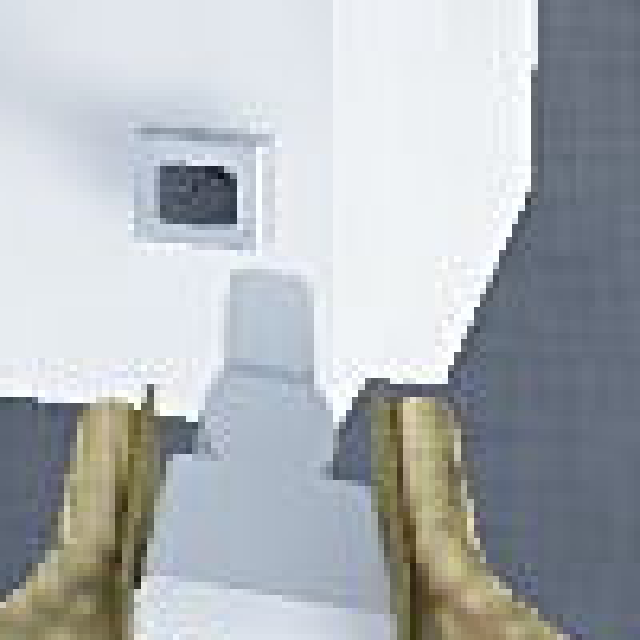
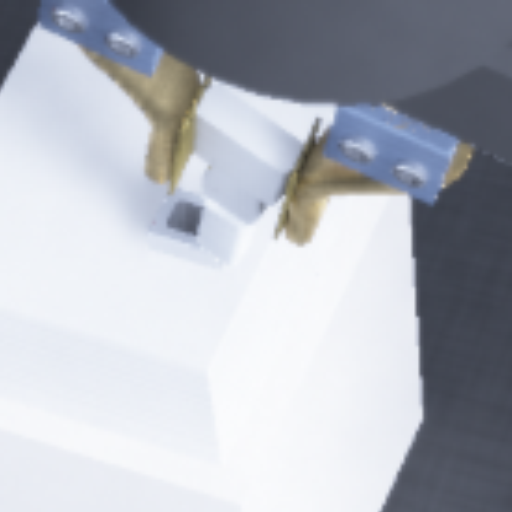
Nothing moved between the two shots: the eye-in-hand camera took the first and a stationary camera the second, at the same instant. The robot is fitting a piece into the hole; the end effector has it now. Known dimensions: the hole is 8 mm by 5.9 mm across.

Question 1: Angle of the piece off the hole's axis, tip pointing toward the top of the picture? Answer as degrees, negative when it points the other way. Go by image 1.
9
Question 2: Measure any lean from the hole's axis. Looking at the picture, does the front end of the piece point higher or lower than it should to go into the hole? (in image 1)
higher
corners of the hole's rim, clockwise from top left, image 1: (155, 162), (237, 168), (237, 229), (156, 222)
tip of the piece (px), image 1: (268, 286)
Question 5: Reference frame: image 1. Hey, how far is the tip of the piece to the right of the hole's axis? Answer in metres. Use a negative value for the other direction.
0.008
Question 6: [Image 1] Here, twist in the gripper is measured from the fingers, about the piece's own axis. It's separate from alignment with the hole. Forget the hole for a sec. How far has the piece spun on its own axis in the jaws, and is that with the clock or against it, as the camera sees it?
12 degrees with the clock
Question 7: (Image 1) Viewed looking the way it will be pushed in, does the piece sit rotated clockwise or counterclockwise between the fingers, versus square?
clockwise
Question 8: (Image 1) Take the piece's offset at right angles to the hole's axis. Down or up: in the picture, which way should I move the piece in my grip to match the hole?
up
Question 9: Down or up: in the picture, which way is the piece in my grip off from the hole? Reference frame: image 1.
down
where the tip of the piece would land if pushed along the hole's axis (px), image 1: (279, 271)
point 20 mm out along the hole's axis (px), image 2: (181, 142)
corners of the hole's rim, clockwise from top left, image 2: (178, 198), (223, 212), (209, 240), (164, 226)
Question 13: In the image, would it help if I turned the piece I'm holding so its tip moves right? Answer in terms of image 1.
Yes
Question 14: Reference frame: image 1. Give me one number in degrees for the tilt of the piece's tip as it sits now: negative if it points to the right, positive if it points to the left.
+15°
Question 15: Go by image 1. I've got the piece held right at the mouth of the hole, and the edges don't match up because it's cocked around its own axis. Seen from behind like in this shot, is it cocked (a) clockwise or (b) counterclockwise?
a
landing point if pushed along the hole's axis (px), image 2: (223, 264)
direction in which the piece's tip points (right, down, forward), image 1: [0.07, -0.34, 0.94]
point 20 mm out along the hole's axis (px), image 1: (122, 263)
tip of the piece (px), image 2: (221, 248)
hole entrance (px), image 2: (193, 219)
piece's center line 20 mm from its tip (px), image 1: (267, 408)
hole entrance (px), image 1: (196, 195)
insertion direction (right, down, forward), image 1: [0.33, -0.19, 0.92]
